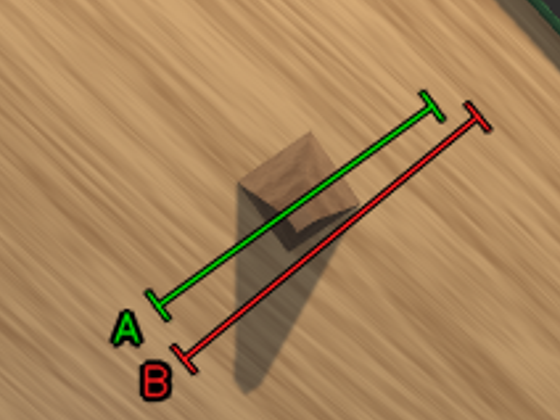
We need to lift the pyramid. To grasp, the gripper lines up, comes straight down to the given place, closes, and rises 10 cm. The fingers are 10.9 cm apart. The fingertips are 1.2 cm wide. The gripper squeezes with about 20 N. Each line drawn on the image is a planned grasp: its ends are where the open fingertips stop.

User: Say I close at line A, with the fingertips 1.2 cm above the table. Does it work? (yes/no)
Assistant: yes
